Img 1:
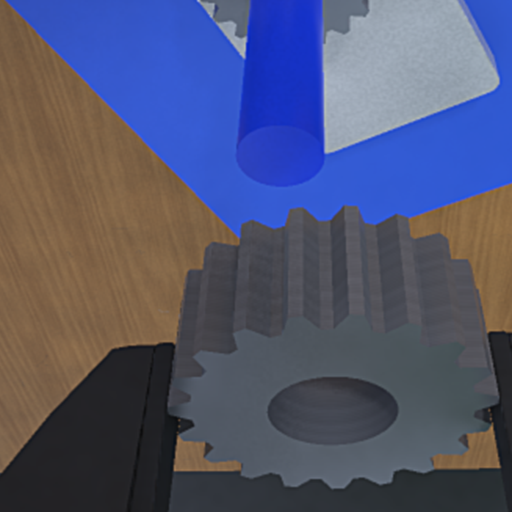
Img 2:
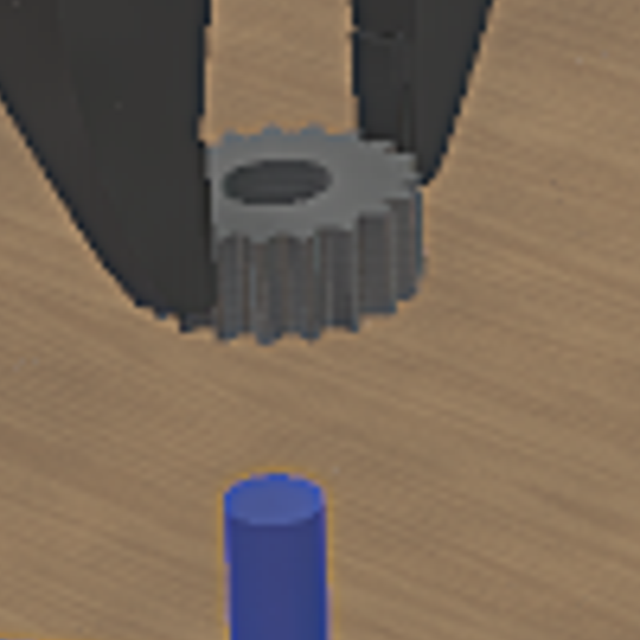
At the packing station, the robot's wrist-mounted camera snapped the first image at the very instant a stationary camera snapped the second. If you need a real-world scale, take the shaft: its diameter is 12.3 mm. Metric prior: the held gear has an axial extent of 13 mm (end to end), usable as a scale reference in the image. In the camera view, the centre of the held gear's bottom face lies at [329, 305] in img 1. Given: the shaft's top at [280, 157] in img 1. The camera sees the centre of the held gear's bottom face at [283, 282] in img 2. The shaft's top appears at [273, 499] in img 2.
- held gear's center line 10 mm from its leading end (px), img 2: [278, 205]
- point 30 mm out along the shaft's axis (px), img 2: [263, 277]
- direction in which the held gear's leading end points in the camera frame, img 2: [0.09, 0.87, 0.48]

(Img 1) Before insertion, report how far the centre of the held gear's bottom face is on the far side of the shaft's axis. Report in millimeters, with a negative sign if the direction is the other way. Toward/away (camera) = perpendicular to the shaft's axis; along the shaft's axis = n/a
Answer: -3.1

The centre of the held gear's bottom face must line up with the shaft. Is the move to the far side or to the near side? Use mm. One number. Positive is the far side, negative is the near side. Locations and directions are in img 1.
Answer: 3.1
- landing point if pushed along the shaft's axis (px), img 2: [291, 471]
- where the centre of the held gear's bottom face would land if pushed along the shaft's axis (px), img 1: [327, 142]
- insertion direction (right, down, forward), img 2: [0.07, 0.86, 0.51]
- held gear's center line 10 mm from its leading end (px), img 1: [332, 385]
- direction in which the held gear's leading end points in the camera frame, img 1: [-0.01, -0.65, 0.76]

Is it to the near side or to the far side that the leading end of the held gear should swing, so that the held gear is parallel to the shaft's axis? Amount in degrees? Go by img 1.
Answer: near side, 2°

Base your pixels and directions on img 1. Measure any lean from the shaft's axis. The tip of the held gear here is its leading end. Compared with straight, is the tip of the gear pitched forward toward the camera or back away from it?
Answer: The tip is pitched back away from the camera.
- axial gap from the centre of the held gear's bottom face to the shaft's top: 25.8 mm
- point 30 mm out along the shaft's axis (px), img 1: [272, 352]
